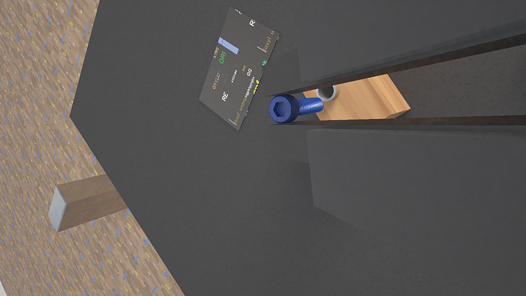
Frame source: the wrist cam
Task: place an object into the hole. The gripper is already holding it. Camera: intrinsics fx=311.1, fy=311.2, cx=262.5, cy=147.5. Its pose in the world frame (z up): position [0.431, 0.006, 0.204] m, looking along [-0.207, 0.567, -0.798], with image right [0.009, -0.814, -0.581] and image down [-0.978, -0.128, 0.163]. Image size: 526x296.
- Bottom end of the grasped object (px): (317, 104)
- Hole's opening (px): (325, 90)
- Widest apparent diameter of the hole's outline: 17 px
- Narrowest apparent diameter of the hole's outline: 15 px
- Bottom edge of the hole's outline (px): (326, 99)
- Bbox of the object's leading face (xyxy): [310, 97, 324, 112]
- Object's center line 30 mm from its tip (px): (286, 108)
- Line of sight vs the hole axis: 24.3 degrees
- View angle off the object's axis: 25.9 degrees
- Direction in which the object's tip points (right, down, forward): [0.58, -0.16, 0.80]
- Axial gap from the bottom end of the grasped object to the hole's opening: 5.8 mm
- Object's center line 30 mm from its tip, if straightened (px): (286, 108)
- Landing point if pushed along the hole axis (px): (322, 104)
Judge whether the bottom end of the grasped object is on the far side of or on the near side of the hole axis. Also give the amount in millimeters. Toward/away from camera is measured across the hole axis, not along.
Far side, 2.5 mm
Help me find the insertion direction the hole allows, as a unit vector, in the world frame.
[0.00, 0.00, -1.00]
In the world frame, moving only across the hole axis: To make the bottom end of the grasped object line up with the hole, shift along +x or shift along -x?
+x
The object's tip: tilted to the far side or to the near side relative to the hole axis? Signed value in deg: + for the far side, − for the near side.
0.0
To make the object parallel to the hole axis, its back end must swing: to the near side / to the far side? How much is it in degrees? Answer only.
0.0 degrees
